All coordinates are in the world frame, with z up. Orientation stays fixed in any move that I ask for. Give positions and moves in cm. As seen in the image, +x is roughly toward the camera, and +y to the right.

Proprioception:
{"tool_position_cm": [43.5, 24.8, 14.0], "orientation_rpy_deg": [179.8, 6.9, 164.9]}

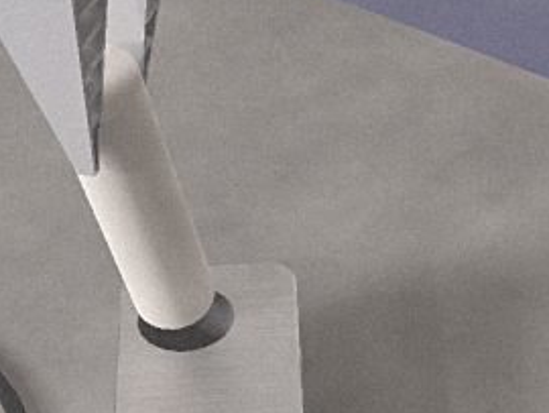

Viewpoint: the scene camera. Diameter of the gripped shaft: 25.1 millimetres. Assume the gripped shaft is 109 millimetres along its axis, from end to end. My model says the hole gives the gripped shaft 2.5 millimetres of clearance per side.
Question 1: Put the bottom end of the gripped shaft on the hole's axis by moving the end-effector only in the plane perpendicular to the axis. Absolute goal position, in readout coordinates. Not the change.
[43.7, 25.1, 14.0]
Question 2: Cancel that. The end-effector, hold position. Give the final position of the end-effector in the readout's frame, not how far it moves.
[43.5, 24.8, 14.0]
